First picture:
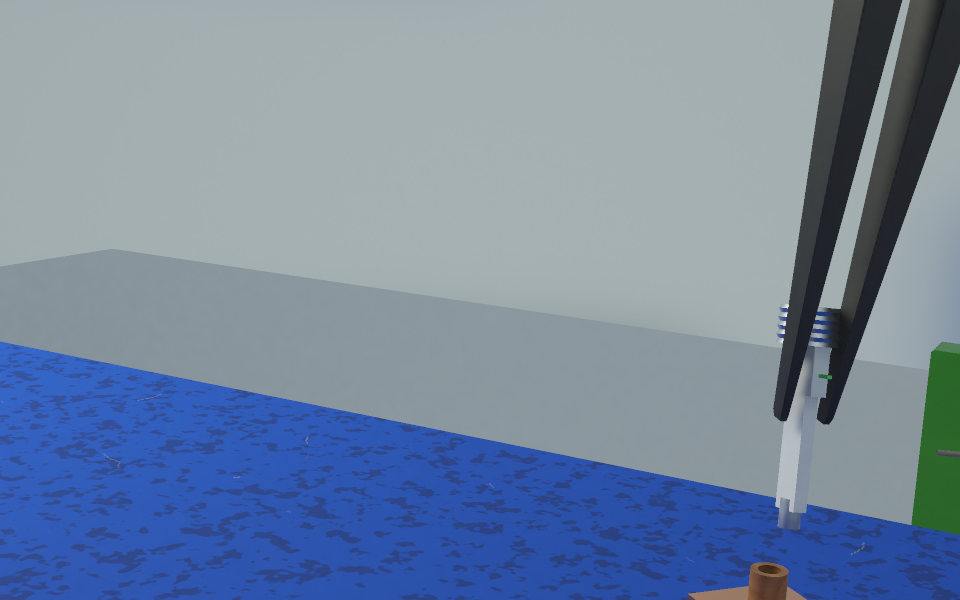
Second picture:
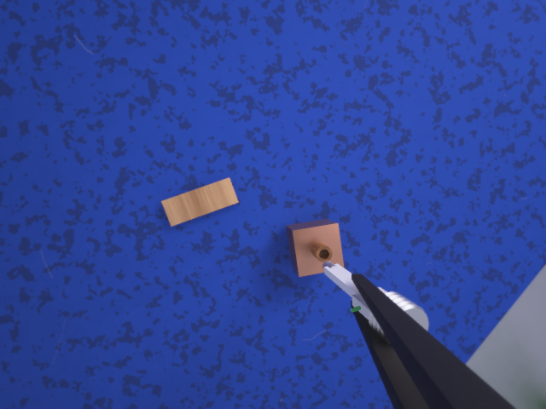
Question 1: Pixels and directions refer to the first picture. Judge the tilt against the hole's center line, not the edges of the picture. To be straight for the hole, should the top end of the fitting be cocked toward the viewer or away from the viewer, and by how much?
Toward the viewer, 11°

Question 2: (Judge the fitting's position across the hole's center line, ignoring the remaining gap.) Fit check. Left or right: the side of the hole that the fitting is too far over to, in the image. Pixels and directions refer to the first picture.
Right

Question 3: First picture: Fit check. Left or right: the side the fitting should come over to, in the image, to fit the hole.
Left

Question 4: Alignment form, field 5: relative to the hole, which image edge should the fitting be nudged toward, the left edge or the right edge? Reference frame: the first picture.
Left edge
